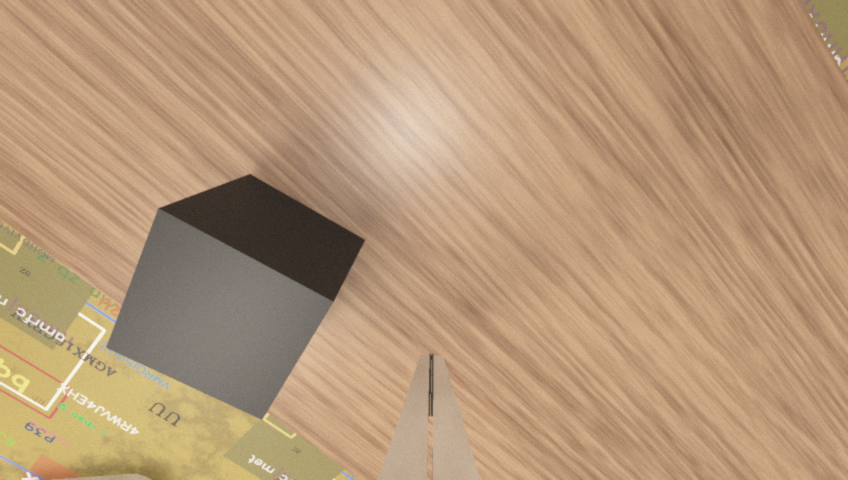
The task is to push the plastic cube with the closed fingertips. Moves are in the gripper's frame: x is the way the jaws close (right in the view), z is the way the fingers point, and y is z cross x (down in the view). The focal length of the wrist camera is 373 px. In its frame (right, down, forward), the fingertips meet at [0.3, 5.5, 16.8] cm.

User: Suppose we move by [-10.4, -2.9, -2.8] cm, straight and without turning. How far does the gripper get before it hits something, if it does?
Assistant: About 4.6 cm
